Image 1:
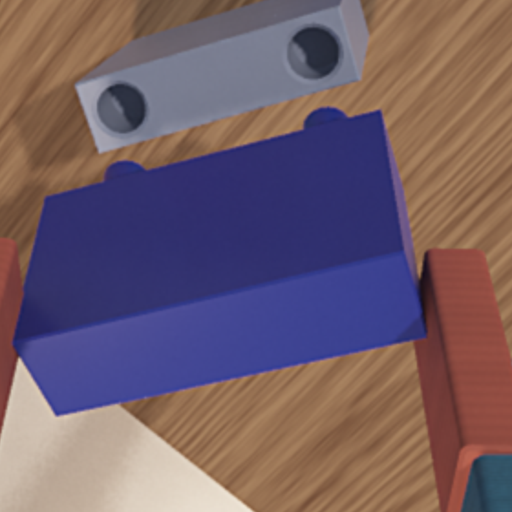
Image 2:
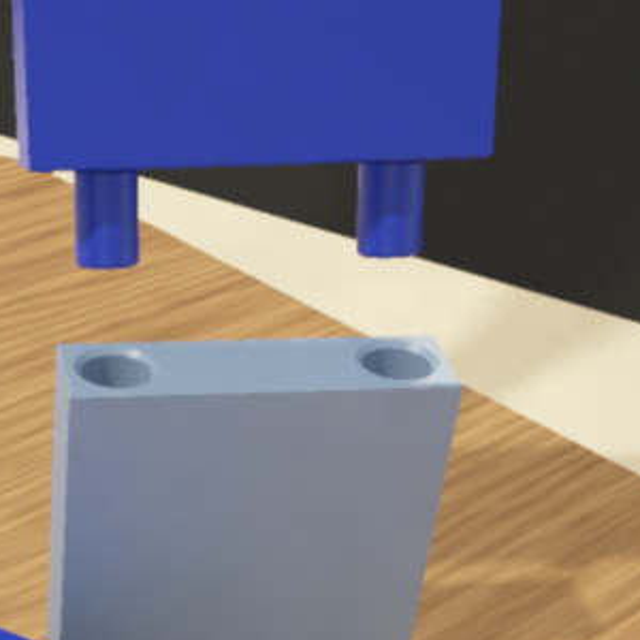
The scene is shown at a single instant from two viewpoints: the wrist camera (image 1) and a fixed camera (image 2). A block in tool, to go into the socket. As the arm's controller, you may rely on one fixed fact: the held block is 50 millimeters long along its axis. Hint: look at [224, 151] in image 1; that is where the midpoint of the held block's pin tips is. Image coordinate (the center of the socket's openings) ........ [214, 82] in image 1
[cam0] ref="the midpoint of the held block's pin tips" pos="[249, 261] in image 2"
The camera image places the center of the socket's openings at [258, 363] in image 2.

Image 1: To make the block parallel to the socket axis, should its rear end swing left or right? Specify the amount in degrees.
7° left

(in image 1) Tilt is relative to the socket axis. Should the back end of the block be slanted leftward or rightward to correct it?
It should be slanted leftward.

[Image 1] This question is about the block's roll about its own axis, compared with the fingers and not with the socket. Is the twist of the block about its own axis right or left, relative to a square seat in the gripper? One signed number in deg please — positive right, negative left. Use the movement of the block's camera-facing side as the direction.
-19

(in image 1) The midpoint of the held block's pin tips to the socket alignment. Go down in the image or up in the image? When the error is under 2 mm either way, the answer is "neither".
up

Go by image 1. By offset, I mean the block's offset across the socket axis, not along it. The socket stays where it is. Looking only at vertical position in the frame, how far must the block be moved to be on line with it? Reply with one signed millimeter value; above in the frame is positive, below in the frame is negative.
+11 mm

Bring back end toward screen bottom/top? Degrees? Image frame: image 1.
Toward screen top, 19°
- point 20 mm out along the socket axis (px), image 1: [195, 107]
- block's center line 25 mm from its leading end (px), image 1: [221, 236]
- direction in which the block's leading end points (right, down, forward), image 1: [0.02, -0.63, 0.77]
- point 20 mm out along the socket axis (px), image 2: [275, 219]
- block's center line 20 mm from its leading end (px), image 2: [250, 102]
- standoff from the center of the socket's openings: 9 mm
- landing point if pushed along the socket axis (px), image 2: [242, 324]
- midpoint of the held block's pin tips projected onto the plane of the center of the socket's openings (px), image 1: [231, 139]

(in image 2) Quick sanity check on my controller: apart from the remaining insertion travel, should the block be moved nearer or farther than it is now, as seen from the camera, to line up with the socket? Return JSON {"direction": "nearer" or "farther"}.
{"direction": "nearer"}

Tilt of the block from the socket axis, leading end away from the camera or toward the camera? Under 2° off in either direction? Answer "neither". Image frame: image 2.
toward

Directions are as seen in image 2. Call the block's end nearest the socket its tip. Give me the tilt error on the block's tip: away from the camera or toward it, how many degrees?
Toward the camera, 19°
